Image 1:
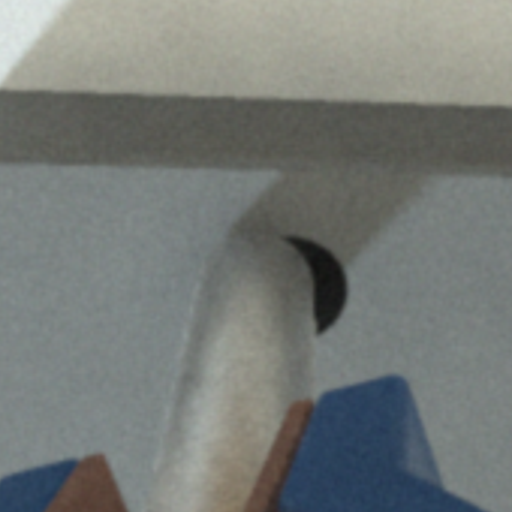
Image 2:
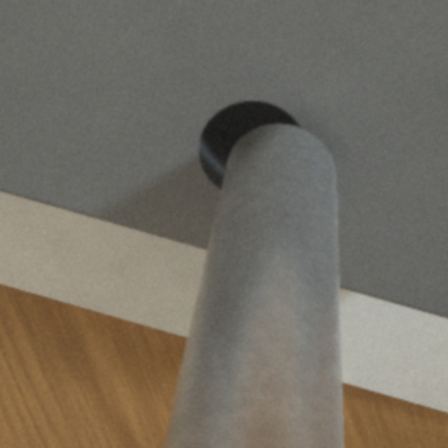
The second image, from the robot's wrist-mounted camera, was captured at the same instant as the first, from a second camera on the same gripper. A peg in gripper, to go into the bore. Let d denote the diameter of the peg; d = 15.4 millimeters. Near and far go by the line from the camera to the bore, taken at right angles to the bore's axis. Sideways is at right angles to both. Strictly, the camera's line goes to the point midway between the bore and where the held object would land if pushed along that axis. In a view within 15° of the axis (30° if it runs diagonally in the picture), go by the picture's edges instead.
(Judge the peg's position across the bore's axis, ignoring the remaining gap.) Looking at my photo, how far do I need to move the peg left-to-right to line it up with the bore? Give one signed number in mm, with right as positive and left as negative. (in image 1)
+4.6 mm

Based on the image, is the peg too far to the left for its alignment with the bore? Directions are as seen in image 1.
Yes

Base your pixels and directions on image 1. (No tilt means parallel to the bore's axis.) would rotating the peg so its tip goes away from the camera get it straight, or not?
no

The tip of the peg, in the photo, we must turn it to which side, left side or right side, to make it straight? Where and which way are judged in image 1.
right

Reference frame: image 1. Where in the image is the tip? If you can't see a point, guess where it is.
(255, 287)

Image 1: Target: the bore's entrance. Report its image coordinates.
(290, 289)

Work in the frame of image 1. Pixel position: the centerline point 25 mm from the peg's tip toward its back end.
(248, 356)

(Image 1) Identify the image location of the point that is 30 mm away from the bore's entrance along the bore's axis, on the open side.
(261, 383)

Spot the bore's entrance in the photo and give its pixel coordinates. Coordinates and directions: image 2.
(252, 151)

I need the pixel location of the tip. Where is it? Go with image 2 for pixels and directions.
(280, 173)

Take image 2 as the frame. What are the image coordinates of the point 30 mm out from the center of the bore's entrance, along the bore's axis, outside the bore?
(261, 263)

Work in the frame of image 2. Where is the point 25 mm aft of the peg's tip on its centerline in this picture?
(271, 270)

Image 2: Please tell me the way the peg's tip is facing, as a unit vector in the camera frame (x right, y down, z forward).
[0.22, -0.28, 0.93]

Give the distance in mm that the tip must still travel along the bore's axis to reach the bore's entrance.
2.4 mm

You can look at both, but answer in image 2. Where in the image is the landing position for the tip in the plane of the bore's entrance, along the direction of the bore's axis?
(279, 166)

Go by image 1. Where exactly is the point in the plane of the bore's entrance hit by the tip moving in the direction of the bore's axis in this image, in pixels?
(257, 281)

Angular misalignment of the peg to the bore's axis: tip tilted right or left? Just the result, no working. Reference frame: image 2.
right

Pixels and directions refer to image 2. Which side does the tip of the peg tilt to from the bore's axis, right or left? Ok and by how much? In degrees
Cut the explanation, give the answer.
6° right
